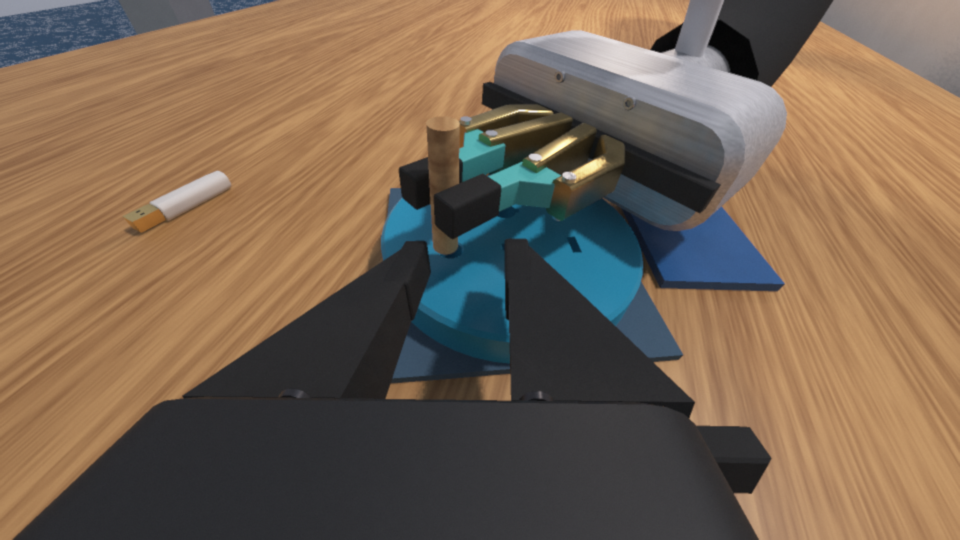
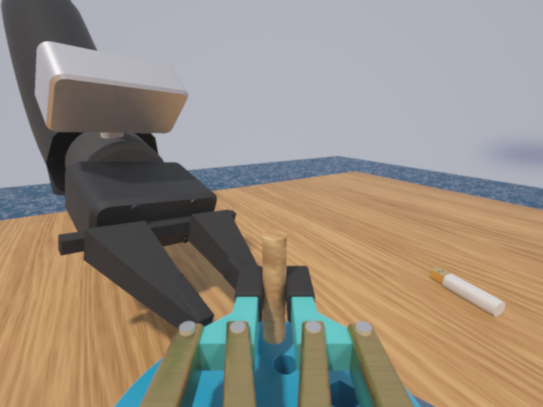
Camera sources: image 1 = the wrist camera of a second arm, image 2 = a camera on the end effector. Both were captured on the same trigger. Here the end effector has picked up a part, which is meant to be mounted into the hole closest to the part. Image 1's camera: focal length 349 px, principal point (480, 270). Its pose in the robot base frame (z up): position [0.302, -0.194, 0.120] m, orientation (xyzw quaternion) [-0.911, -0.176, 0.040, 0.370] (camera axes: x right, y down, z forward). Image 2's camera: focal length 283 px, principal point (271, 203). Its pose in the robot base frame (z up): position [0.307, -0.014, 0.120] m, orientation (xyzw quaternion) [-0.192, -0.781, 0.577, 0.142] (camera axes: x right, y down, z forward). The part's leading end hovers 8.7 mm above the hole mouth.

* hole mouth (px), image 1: (450, 249)
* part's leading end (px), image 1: (445, 245)
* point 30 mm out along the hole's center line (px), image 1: (450, 187)
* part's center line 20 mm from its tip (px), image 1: (444, 202)
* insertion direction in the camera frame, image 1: [-0.06, 0.69, 0.72]
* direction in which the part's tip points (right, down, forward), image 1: [-0.06, 0.69, 0.72]
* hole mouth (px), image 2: (285, 363)
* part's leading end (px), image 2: (274, 335)
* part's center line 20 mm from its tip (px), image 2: (274, 296)
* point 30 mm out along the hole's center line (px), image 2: (286, 302)
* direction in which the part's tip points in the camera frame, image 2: [0.00, 0.96, 0.29]
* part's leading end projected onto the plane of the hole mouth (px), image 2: (274, 351)
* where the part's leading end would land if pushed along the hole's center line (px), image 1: (445, 261)

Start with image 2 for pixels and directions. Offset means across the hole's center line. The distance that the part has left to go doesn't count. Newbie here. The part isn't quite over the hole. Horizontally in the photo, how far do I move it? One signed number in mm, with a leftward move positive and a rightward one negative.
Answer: -5 mm

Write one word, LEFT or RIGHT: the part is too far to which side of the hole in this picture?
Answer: LEFT

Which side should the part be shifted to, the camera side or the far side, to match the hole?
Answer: The camera side, 6 mm.

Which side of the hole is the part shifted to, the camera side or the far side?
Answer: The far side, 6 mm.

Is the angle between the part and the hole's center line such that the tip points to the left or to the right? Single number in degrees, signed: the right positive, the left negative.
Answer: 0

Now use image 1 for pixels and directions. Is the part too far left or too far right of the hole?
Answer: left

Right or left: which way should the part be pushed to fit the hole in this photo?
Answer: It should be pushed to the right.
